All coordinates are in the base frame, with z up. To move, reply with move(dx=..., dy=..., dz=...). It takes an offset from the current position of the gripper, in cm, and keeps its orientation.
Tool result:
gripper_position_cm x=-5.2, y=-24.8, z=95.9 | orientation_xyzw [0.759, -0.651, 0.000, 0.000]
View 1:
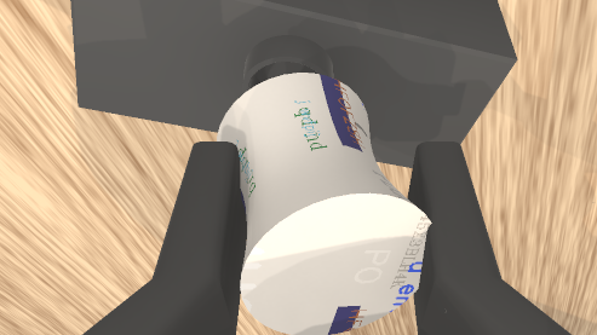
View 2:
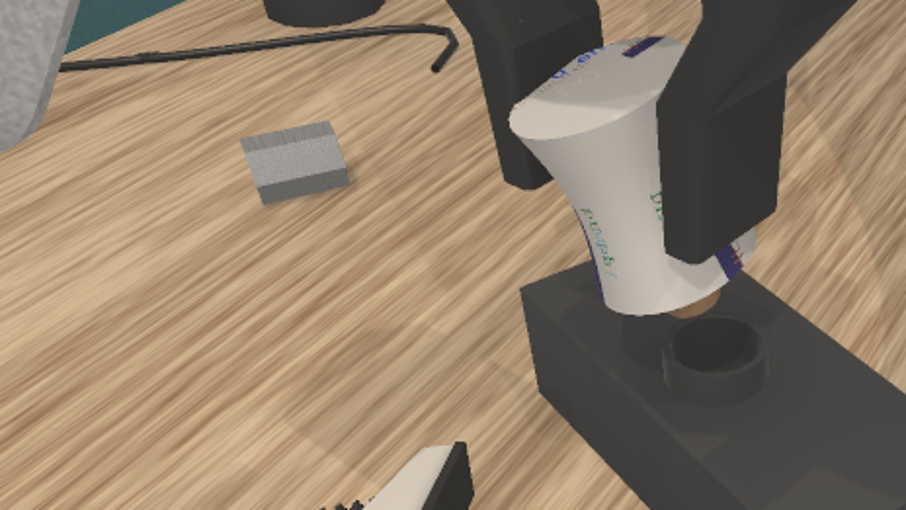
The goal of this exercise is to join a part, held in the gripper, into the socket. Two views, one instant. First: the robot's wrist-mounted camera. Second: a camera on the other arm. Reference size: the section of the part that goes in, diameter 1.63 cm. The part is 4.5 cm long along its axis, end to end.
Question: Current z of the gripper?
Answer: 95.9
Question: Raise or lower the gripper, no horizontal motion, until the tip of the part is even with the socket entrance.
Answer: move(dx=0.0, dy=0.0, dz=-1.3)
